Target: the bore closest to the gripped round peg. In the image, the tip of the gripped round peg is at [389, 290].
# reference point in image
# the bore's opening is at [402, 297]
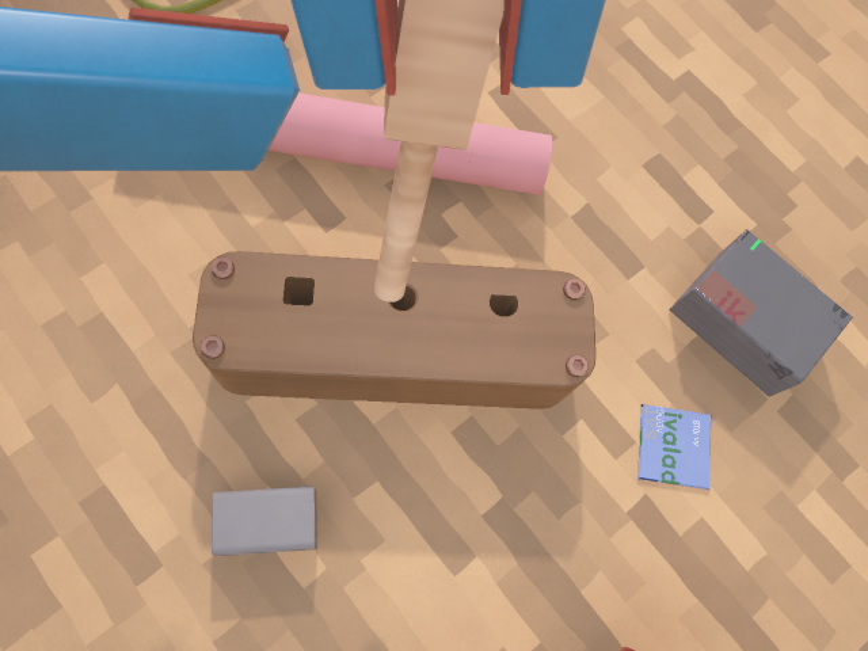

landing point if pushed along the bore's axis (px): [385, 325]
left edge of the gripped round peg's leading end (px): [374, 287]
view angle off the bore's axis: 21.0 degrees

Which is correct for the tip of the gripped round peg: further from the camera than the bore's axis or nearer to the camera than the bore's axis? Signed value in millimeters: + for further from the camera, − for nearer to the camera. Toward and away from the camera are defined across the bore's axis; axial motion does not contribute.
-8.3

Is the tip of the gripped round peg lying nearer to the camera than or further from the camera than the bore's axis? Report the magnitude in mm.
8.3 mm nearer

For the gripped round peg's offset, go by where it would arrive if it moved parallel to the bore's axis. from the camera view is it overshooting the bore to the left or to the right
to the left

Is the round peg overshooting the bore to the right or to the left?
left

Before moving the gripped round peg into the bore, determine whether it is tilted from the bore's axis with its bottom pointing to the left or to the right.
left

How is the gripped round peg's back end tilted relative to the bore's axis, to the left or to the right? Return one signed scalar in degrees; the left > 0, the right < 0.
-3.9
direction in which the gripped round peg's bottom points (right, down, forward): [-0.19, 0.62, 0.76]
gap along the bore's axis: 24.8 mm
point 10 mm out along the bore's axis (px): [404, 282]

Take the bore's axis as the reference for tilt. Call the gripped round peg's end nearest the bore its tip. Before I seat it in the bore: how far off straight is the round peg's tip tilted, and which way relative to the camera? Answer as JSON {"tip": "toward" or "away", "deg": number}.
{"tip": "toward", "deg": 21.4}

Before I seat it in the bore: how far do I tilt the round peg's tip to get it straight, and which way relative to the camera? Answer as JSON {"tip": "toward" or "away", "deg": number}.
{"tip": "away", "deg": 21.4}
